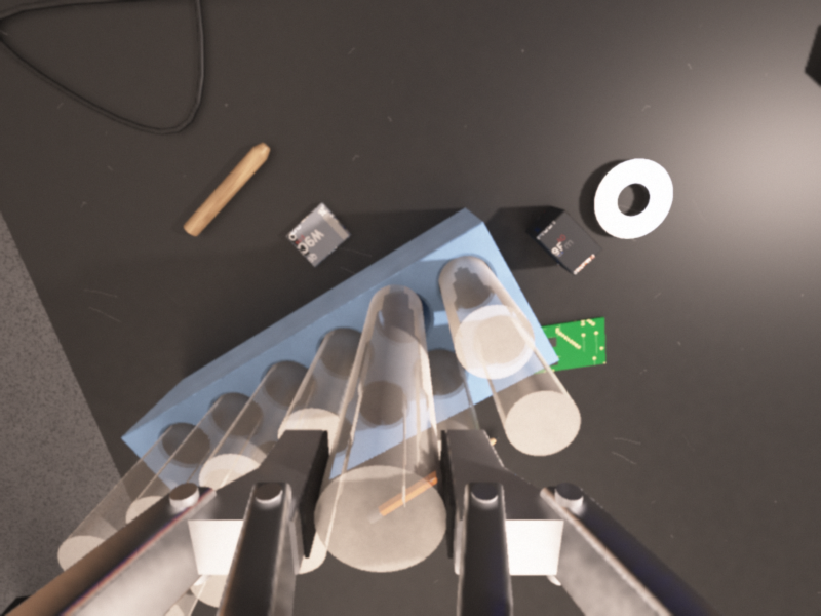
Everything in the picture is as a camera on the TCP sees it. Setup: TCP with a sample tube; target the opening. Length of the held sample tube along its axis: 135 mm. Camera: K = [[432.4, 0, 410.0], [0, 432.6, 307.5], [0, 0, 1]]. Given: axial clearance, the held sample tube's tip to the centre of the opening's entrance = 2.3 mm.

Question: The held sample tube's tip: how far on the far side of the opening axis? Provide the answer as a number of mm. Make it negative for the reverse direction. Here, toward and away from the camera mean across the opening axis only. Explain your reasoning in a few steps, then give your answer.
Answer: Tip at [395, 309], opening at [404, 319]
Gap along the axis ≈ 2.3 mm
Pushed straight in, it lands at [396, 308]
Its miss has a component of 10.6 px toward the camera
Scale that way ≈ 1.88 px/mm
Offset = 10.6 / 1.88 = 5.6 mm
Answer: -5.6
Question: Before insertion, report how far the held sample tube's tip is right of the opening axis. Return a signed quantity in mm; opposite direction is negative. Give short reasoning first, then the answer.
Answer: Tip at [395, 309], opening at [404, 319]
Gap along the axis ≈ 2.3 mm
Pushed straight in, it lands at [396, 308]
Its miss has a component of 8.9 px left
Scale that way ≈ 1.99 px/mm
Offset = 8.9 / 1.99 = 4.5 mm
Answer: -4.5
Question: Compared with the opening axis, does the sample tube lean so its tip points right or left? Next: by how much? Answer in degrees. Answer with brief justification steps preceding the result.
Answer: Tip at [395, 309]
50 mm back along its center line: [393, 349]
If it were straight, that would be at [391, 350]
The difference has a component of 1.2 px right
At about 2.59 px/mm, that's 1.2 / 2.59 = 0.5 mm
Its tail end leans asin(0.5 / 50) = 1° that way, so its tip points left
Answer: Left, 1°
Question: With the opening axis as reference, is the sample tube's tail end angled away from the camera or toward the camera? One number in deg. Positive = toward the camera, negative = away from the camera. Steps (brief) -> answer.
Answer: If it were straight, the sample tube would be seen about 19° from end-on
It's seen about 18° from end-on
Its tail end leans 19 - 18 = 1° toward the camera, so its tip points away from the camera
Answer: 1
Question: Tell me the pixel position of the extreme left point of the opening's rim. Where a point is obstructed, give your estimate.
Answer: [377, 317]
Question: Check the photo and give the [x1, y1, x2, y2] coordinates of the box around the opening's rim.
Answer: [377, 293, 431, 344]
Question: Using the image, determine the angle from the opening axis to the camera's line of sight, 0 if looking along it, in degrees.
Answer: 20°
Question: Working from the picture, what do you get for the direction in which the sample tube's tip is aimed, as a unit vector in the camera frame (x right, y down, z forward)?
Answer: [-0.01, -0.31, 0.95]
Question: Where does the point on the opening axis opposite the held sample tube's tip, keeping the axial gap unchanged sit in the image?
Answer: [404, 321]
